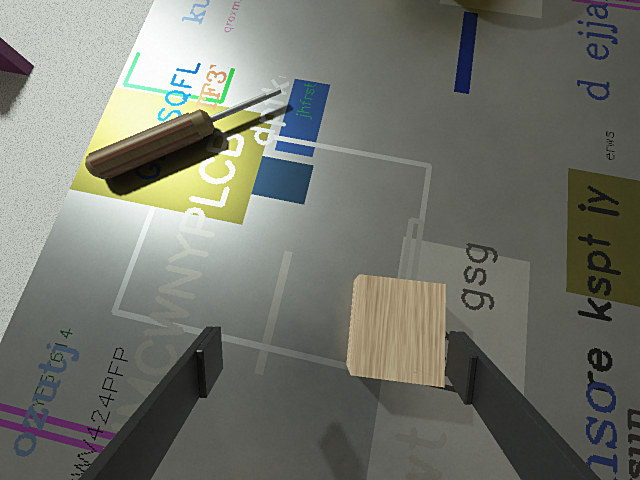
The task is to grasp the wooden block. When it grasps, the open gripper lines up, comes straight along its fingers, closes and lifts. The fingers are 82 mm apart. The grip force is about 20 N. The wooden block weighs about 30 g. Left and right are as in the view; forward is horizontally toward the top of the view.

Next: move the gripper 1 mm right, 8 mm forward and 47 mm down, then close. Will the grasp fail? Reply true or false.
true

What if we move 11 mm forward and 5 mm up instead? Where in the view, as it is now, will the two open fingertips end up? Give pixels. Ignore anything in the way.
(220, 317) and (449, 321)

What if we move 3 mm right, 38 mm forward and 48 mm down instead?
(262, 265) and (410, 267)

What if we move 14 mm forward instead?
(225, 308) and (442, 312)

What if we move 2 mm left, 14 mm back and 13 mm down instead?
(226, 380) and (432, 385)

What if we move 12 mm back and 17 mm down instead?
(234, 372) and (432, 376)

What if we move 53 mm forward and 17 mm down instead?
(243, 222) and (420, 225)
